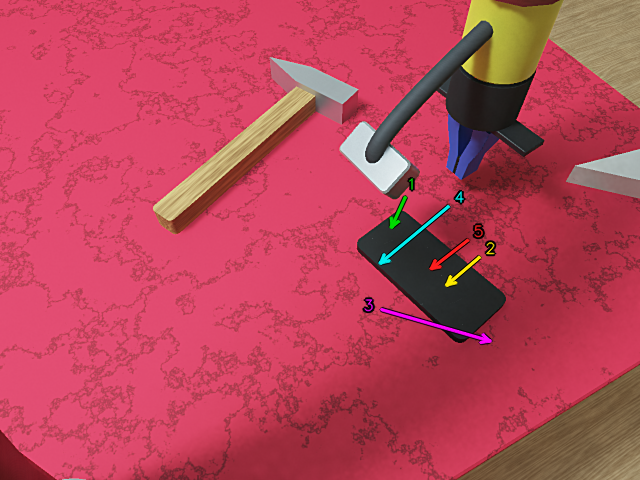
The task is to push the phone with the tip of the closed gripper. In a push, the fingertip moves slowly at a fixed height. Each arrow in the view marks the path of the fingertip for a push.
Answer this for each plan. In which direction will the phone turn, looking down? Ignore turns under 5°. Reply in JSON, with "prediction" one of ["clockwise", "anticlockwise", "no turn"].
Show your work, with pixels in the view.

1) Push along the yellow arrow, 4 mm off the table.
Center of mass: (428, 271)
Path: (479, 257) to (447, 284)
Looking along the push, its line passes 21 mm left of the center of mass.
Pushing on the left turns it clockwise.
Answer: {"prediction": "clockwise"}
